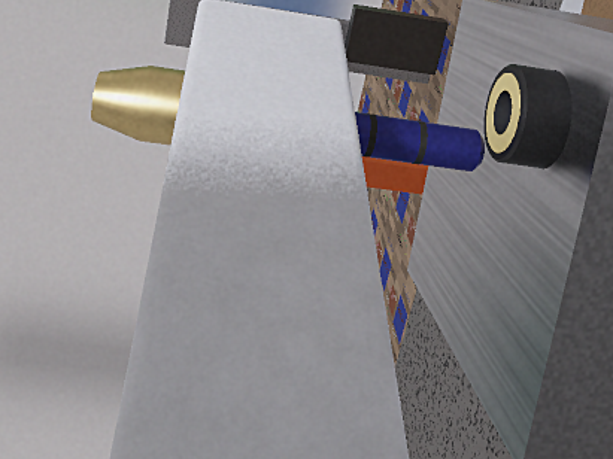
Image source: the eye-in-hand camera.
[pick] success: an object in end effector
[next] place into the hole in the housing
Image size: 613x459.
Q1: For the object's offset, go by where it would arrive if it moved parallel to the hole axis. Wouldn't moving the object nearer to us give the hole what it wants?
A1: Yes
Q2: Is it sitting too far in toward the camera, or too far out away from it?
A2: Too far out away from it
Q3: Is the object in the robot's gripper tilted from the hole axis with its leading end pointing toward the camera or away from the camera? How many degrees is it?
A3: 0 deg
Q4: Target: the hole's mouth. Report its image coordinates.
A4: (502,112)
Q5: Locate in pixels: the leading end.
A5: (479,151)
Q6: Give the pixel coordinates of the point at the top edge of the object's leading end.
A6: (481,136)
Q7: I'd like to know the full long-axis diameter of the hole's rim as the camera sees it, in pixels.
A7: 45 px
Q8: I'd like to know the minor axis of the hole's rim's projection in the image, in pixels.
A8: 18 px
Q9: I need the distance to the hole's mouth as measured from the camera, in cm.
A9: 11.7 cm
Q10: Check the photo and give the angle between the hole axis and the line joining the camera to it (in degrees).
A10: 68 deg
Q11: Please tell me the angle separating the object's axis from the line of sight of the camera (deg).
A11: 69 deg
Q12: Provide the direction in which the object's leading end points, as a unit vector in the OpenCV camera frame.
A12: [0.98, 0.15, 0.09]
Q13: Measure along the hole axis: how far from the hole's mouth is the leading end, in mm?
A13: 1.6 mm
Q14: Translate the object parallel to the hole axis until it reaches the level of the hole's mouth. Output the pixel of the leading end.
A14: (489,152)
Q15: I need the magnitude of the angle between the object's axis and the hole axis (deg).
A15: 0 deg
